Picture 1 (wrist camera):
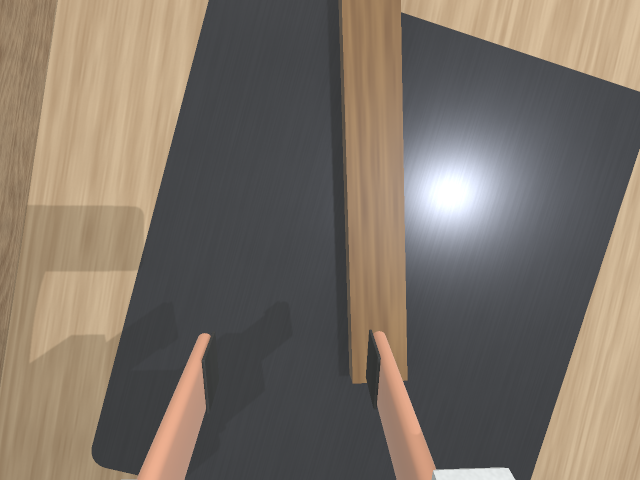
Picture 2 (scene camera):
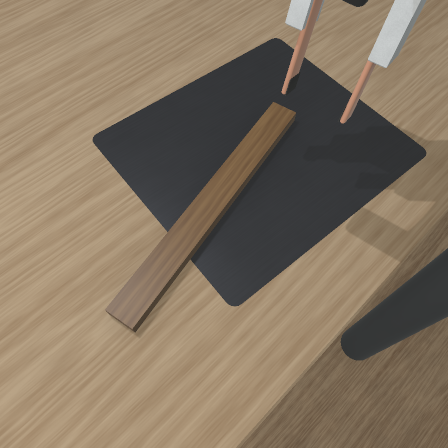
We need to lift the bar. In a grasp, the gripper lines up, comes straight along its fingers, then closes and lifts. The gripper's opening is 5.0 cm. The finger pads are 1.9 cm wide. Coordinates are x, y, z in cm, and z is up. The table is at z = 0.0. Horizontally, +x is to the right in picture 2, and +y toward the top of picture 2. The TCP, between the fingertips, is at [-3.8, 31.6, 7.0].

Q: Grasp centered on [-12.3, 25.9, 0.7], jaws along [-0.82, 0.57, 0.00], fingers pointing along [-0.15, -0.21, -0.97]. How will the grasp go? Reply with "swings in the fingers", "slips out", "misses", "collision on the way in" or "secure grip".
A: secure grip
